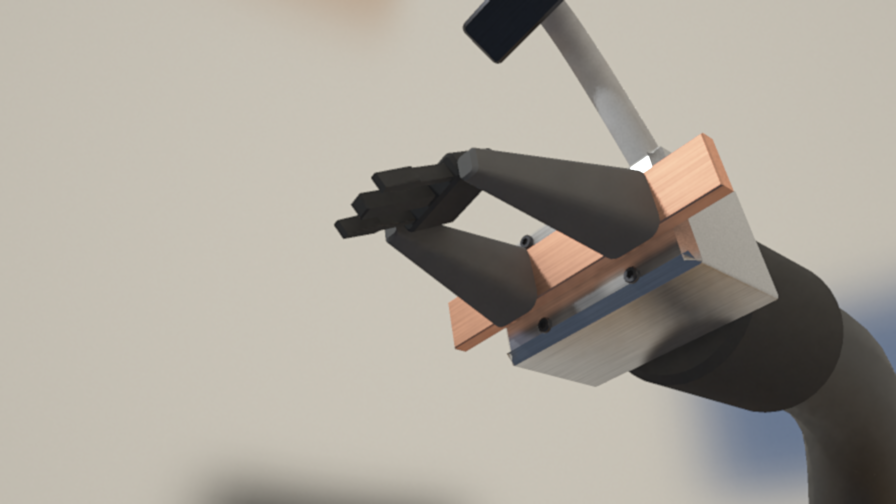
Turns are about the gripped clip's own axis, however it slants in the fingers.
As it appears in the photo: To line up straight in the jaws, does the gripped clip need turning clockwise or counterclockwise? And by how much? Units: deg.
clockwise, 8.5 deg
